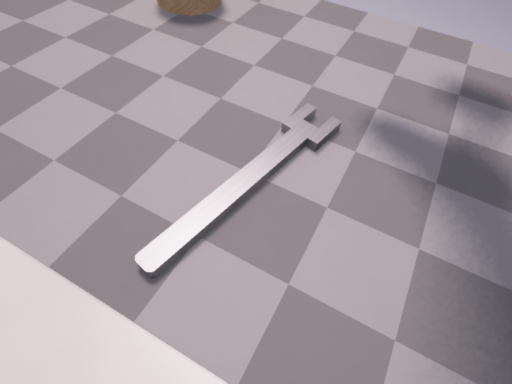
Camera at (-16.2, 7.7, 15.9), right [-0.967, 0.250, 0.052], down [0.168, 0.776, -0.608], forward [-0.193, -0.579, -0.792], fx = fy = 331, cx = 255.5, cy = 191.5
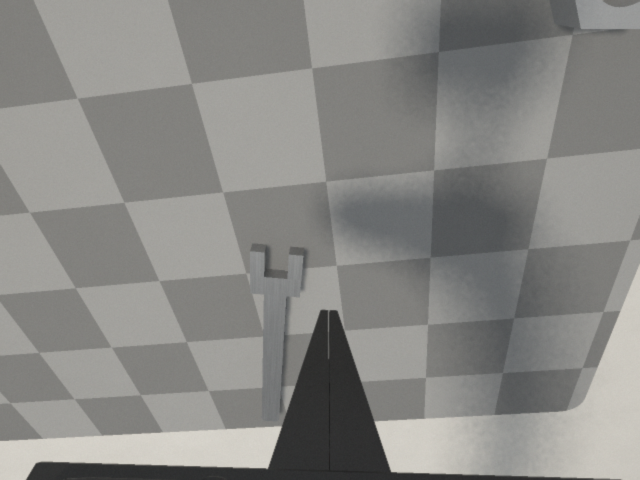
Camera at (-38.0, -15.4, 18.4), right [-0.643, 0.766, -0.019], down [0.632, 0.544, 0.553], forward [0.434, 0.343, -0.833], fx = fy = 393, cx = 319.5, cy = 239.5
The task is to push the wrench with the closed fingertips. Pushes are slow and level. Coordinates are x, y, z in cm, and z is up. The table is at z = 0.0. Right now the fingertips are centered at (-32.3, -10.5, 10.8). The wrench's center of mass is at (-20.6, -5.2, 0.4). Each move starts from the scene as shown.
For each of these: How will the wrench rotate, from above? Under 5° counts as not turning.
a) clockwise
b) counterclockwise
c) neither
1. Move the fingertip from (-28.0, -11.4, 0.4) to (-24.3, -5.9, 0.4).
a
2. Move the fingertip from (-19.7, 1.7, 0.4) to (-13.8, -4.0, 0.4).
a
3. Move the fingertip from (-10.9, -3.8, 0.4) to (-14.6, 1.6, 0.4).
b
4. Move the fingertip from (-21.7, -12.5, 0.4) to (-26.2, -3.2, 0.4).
a
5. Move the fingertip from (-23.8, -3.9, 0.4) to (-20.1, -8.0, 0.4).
b
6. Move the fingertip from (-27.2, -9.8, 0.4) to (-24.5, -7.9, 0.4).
c
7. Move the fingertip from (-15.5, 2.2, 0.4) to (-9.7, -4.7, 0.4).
a
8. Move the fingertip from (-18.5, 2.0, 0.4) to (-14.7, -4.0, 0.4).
a
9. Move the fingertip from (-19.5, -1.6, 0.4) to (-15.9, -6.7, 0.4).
a
